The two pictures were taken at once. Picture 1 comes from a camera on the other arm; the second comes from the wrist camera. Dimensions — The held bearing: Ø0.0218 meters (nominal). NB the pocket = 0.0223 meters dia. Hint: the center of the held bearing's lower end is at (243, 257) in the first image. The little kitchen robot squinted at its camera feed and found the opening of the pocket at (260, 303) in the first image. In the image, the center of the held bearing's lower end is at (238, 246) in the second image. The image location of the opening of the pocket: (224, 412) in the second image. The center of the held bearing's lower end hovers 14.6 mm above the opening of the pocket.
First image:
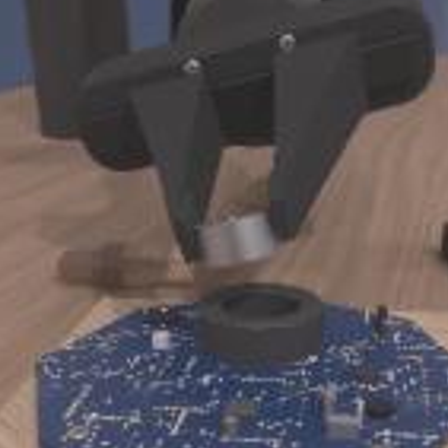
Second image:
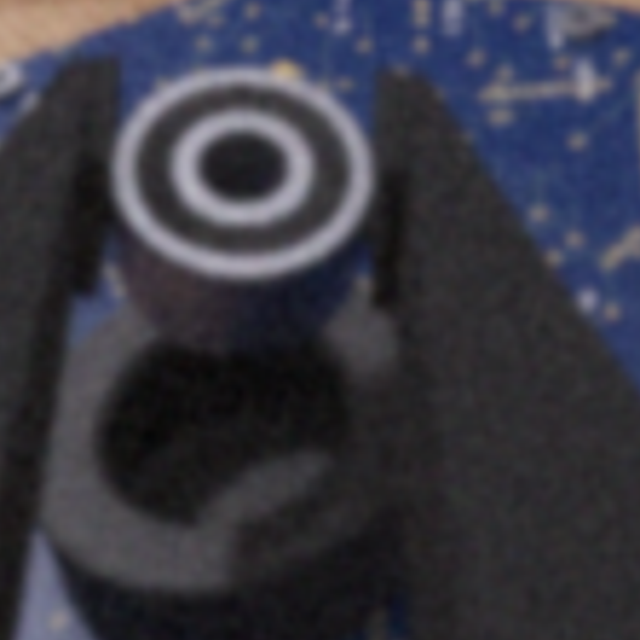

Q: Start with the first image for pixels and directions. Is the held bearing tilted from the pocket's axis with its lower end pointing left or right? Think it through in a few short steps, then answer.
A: Lower end at (243, 257)
10 mm back along its center line: (234, 219)
If it were straight, that would be at (242, 219)
The difference has a component of 8.4 px left
At about 3.8 px/mm, that's 8.4 / 3.8 = 2.2 mm
Its rear end leans asin(2.2 / 10) = 13° that way, so its lower end points right
Answer: right
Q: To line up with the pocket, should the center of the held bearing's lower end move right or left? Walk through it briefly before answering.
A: Lower end at (243, 257), pocket at (260, 303)
Gap along the axis ≈ 14.6 mm
Pushed straight in, it lands at (244, 308)
Its miss has a component of 16.1 px left
Scale that way ≈ 3.57 px/mm
Offset = 16.1 / 3.57 = 4.5 mm
Answer: right
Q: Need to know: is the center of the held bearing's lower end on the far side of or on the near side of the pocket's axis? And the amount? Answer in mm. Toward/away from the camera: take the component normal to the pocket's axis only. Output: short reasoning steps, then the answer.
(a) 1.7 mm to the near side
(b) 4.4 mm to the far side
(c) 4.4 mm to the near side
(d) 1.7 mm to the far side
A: The first image: lower end at (243, 257), pocket at (260, 303)
The second image: lower end at (238, 246), pocket at (224, 412)
Let g be the gap along the axis, d the offset away from the first image's camera, and s the offset to the right in the first image
s ≈ -4.5 mm
In the first image it looks 12.2 mm out along the axis: 0.94 g + 0.34 d = 12.2
In the second image it looks 12.5 mm out along the axis: 0.68 g - 0.72 d + 0.12 s = 12.5
Solving: g = 14.6 mm, d = -4.4 mm
Answer: c
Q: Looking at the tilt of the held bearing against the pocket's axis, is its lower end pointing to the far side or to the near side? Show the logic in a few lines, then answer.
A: If it were straight, the held bearing would be seen about 73° from end-on
It's seen about 83° from end-on
Its rear end leans 83 - 73 = 10° to the far side, so its lower end points to the near side
Answer: near side
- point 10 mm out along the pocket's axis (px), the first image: (259, 268)
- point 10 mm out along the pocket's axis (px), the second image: (200, 332)
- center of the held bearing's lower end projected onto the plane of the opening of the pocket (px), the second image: (270, 363)
